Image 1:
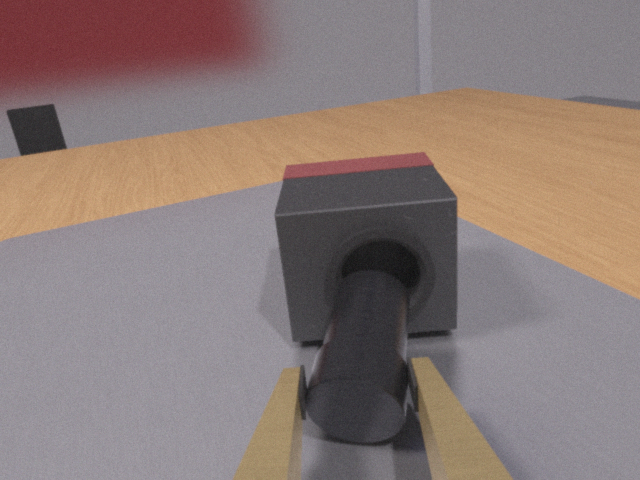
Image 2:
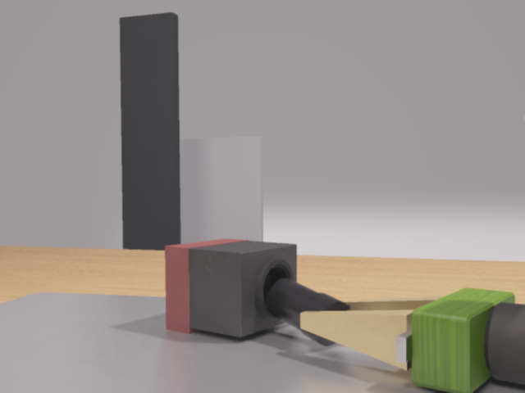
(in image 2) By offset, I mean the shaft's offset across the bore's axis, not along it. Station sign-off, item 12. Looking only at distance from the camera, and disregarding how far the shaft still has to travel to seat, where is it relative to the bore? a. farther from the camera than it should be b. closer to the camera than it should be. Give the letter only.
b
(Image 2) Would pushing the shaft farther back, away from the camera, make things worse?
No
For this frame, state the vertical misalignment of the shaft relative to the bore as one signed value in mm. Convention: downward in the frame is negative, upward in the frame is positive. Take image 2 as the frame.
-5.7 mm
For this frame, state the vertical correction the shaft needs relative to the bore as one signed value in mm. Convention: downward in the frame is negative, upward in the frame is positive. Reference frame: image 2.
+5.7 mm
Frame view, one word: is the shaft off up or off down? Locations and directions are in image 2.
down
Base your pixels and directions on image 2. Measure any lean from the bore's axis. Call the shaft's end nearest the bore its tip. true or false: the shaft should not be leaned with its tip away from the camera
true
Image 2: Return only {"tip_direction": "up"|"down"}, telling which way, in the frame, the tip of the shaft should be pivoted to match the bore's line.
{"tip_direction": "down"}
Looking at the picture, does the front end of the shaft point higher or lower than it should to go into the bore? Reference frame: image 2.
higher
